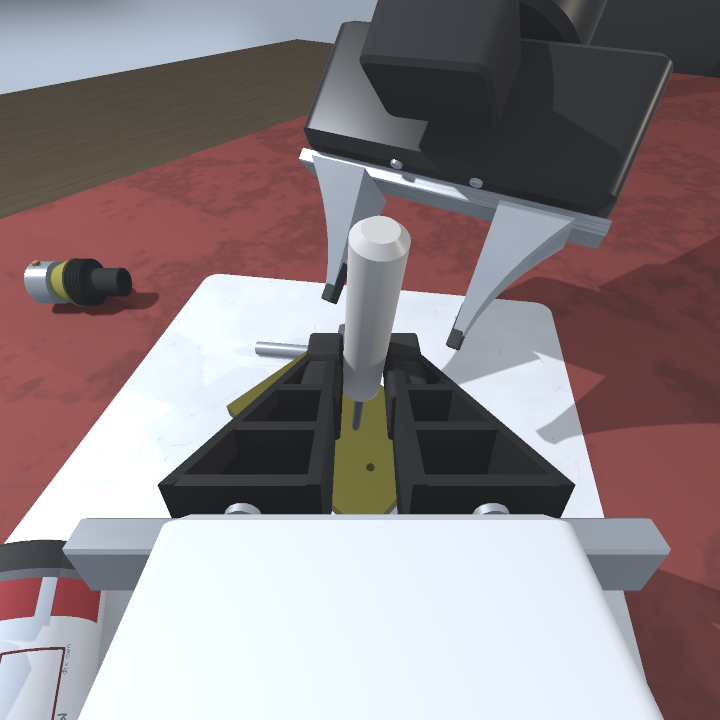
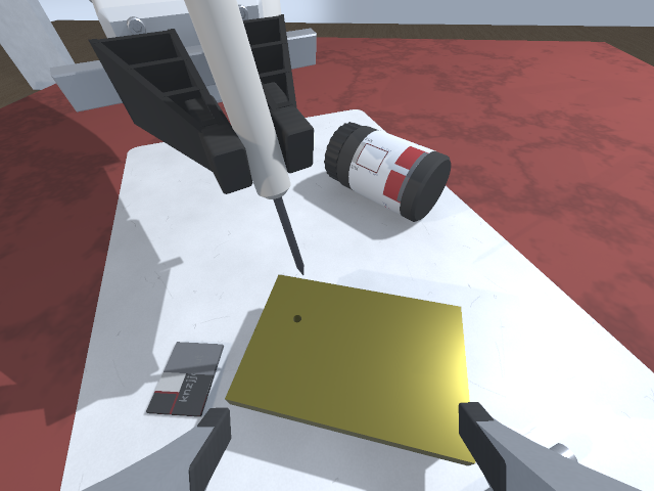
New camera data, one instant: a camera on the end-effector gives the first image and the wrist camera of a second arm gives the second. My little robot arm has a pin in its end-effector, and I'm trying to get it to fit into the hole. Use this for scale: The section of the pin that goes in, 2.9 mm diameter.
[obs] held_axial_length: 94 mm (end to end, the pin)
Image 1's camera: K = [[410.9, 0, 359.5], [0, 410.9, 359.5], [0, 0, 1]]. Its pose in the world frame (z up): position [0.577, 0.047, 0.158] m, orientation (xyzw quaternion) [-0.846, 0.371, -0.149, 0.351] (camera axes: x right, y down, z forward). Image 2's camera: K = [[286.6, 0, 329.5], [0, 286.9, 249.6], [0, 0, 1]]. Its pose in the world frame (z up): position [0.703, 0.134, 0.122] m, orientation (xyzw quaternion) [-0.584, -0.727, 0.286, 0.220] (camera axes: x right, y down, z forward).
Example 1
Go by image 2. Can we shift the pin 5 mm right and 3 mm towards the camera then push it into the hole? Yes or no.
No. That move goes the wrong way. Tilt the pin's back end 8° right and 13° towards the camera, pivoting on its tip. Move the pin 5 mm left and 3 mm towards the camera. Then push it straight in.
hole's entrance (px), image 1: (370, 467)
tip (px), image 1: (355, 430)
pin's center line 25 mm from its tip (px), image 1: (358, 401)
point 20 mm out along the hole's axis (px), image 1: (371, 439)
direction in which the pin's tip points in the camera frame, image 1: [-0.06, 0.51, 0.86]
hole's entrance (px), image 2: (297, 318)
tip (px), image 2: (303, 275)
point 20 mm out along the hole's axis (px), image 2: (292, 293)
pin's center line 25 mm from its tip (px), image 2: (284, 220)
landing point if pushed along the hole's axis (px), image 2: (308, 311)
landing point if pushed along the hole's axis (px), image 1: (356, 468)
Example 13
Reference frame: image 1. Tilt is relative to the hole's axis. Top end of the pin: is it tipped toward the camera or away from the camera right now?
toward
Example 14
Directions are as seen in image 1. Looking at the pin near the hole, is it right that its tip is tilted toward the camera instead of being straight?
No
